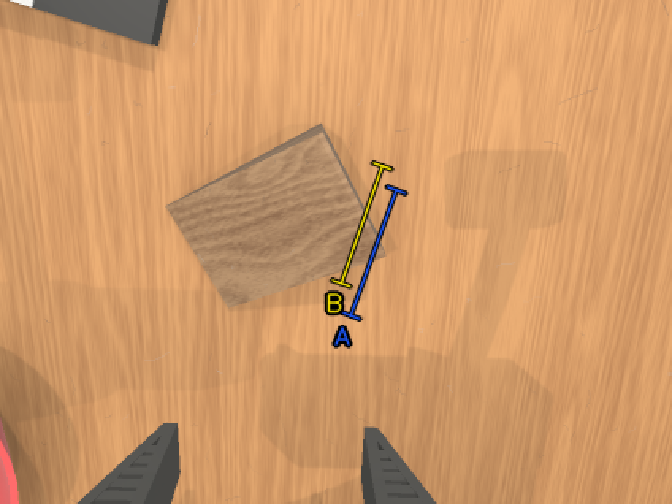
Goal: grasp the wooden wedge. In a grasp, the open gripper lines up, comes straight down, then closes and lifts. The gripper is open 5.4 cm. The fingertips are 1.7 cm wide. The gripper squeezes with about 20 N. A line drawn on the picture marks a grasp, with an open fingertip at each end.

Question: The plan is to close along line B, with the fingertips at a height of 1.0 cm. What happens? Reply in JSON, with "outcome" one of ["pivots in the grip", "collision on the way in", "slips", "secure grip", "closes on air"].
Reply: {"outcome": "slips"}
